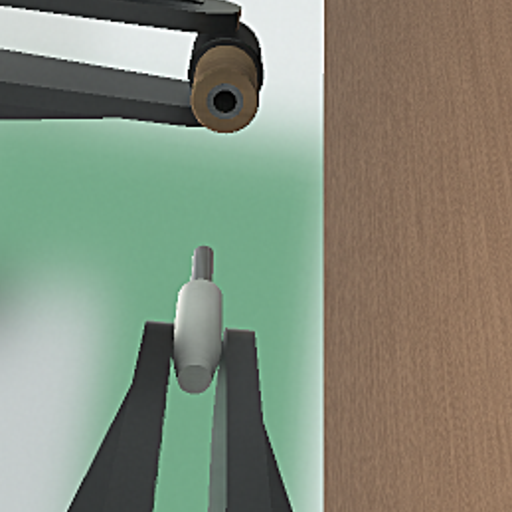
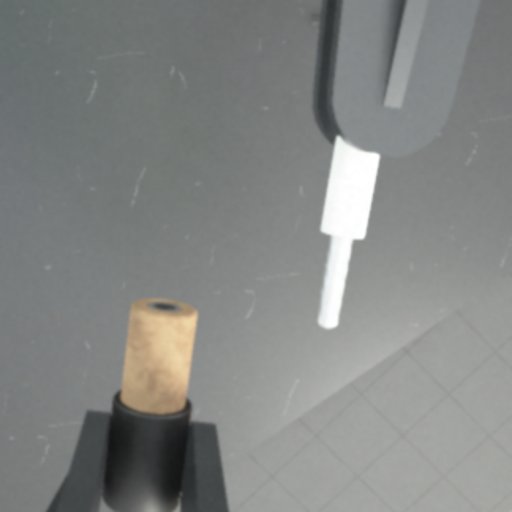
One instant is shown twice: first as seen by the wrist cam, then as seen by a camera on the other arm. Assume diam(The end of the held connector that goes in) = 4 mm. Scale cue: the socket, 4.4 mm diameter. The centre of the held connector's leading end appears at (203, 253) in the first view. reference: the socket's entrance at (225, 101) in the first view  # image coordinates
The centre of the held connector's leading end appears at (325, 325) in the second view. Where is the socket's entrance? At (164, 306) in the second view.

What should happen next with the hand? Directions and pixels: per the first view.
Shift the held connector 2.3 mm right and 31.1 mm to the near side. Then guide it straight in.
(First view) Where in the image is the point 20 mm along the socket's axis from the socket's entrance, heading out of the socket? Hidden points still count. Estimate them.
(223, 135)
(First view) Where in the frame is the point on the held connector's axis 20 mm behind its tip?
(200, 304)
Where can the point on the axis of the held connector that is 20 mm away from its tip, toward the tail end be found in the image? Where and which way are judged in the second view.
(344, 223)
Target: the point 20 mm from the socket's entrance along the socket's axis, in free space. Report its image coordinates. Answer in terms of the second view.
(177, 202)
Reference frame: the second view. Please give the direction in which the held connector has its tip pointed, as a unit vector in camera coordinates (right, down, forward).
[-0.13, 0.97, 0.21]
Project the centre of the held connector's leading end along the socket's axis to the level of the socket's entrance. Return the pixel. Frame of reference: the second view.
(325, 326)
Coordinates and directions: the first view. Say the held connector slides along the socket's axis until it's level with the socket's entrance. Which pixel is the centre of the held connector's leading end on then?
(203, 253)
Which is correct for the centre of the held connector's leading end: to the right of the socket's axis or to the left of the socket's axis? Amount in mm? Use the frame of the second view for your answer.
30.9 mm right
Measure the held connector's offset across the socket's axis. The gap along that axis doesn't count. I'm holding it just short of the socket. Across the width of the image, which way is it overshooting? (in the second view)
To the right.
